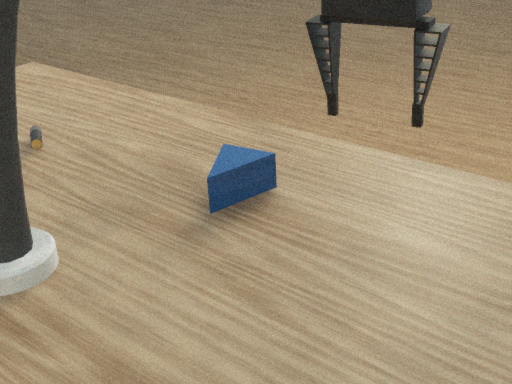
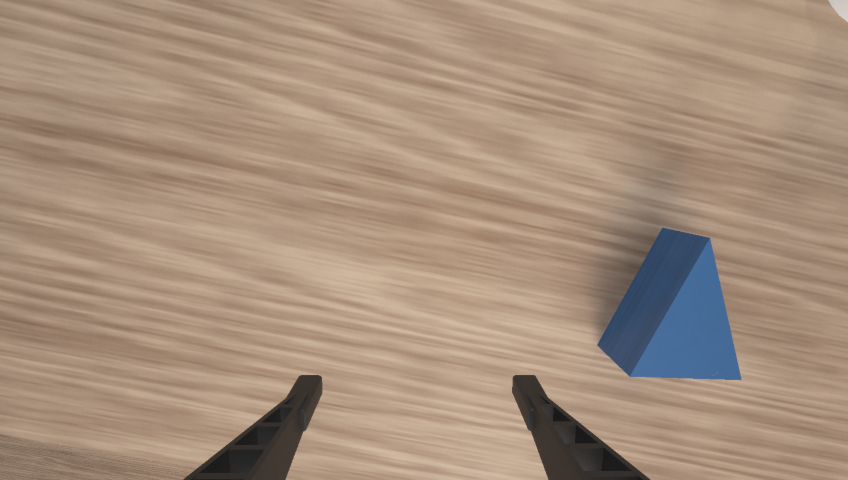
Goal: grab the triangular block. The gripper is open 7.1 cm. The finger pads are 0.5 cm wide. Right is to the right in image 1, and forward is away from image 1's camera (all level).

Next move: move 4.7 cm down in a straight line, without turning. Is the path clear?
Yes.
